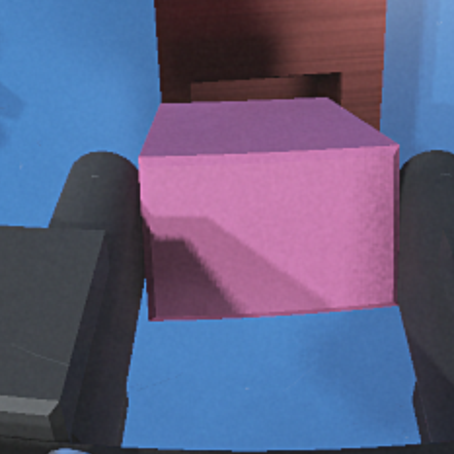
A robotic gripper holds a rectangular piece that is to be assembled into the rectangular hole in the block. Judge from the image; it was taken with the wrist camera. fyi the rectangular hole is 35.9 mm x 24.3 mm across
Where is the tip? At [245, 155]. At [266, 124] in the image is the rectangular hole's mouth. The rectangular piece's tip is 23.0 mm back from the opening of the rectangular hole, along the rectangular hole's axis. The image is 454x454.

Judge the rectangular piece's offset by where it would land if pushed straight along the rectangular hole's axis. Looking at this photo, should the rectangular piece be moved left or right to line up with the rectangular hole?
It should be moved right.
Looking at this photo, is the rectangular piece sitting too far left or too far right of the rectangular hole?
It's sitting too far left.
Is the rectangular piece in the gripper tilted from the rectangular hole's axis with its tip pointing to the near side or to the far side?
far side
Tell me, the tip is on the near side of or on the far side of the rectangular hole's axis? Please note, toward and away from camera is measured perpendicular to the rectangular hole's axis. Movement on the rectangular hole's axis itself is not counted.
near side
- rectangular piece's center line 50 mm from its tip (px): [266, 216]
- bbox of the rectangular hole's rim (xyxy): [190, 74, 339, 171]
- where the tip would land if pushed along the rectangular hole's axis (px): [235, 106]
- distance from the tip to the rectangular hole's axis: 0.93 cm
